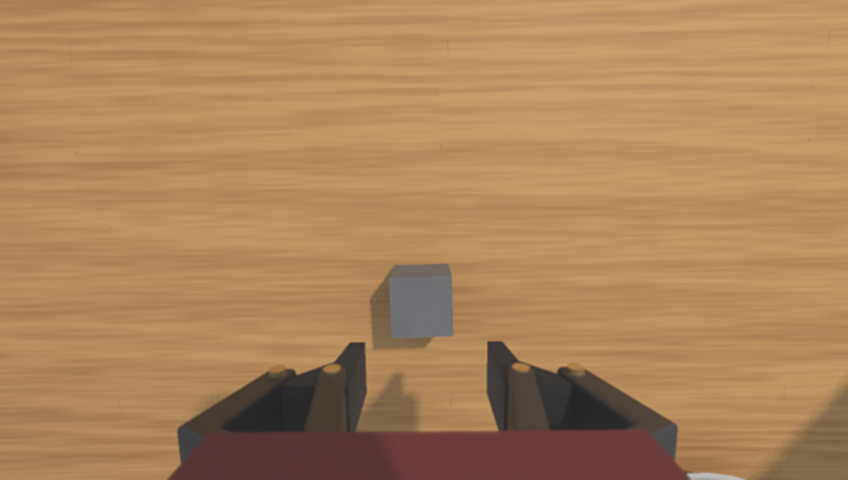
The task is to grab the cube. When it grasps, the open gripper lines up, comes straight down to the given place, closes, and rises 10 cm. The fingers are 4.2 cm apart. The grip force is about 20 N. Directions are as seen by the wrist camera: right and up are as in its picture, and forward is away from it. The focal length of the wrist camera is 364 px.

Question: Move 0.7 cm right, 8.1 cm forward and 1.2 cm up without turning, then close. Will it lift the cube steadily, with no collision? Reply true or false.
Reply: false
